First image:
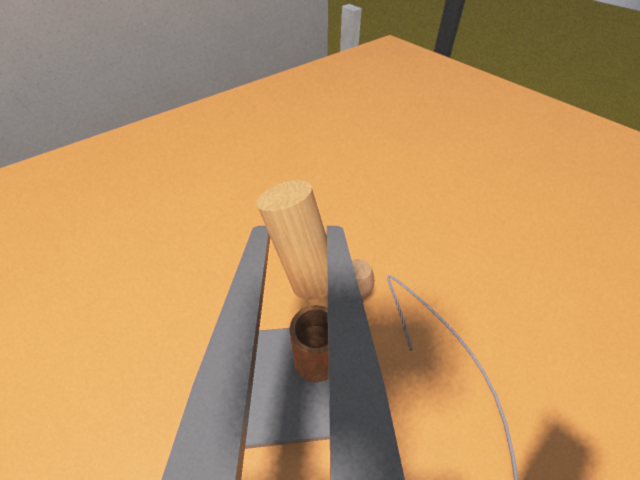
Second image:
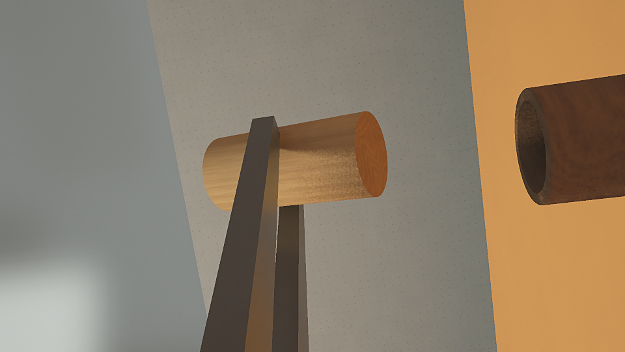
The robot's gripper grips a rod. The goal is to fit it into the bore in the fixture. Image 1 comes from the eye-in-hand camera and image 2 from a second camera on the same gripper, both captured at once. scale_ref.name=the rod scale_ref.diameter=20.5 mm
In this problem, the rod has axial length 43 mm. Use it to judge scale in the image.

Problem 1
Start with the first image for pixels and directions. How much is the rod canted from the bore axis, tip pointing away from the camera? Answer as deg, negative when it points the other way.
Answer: -13.6
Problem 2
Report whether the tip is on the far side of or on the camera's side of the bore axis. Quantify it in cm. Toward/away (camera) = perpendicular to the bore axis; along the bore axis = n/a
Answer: far side, 0.39 cm
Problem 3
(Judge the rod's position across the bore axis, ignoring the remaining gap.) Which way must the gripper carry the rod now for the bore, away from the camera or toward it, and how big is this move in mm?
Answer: Toward the camera, 3.9 mm.
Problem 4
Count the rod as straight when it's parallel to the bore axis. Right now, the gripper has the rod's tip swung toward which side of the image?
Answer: Right
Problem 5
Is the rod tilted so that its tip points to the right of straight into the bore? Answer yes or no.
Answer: yes
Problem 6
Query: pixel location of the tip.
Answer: [315, 281]
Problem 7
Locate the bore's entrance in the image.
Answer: [315, 327]
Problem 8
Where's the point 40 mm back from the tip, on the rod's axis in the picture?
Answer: [286, 202]
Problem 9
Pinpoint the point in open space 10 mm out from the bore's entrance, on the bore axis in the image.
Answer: [315, 318]
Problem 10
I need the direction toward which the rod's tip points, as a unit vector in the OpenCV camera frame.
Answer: [0.25, 0.78, 0.57]
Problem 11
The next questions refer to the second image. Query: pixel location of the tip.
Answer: [372, 153]
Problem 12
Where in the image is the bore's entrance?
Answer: [530, 147]
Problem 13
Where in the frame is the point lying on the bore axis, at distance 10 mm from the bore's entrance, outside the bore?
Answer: [484, 153]
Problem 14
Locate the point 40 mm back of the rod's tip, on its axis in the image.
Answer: [236, 173]
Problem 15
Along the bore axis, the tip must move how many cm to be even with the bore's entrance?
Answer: 3.49 cm
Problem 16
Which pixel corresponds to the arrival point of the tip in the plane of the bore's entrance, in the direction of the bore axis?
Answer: [525, 133]
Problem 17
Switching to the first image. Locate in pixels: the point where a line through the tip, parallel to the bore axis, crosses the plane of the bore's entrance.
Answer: [316, 320]
